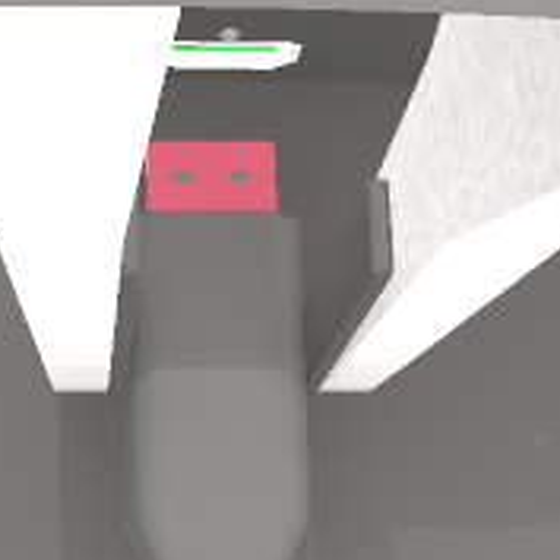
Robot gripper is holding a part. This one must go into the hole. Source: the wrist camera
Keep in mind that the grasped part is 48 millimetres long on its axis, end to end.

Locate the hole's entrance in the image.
(225, 55)
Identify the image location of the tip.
(209, 147)
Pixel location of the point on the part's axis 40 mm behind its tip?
(217, 505)
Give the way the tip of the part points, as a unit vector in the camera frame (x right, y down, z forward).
[0.00, -0.97, 0.23]
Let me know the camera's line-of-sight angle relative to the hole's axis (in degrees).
64°
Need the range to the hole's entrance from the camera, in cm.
16.7 cm
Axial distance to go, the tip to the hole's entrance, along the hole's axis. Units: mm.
8 mm
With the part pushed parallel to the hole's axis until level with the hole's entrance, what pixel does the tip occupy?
(206, 83)
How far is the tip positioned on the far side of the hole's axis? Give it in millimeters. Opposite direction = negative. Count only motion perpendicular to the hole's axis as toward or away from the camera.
7
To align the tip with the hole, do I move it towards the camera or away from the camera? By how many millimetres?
towards, 7 mm
